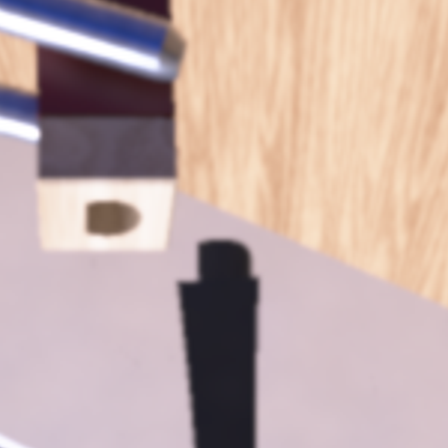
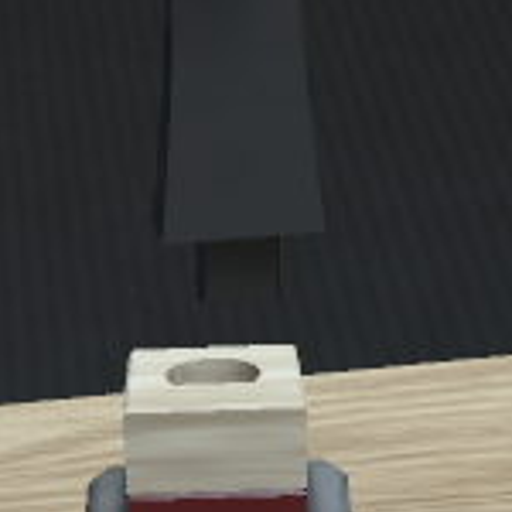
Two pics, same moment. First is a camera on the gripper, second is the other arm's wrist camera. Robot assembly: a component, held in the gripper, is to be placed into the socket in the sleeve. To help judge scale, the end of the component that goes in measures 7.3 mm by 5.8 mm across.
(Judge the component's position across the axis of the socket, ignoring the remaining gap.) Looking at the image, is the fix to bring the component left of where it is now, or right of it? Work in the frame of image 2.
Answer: The fix is to bring it left.

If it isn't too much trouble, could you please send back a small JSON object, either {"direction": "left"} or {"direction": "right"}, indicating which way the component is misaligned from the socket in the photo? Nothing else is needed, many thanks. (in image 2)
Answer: {"direction": "right"}

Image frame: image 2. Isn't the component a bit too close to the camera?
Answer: No
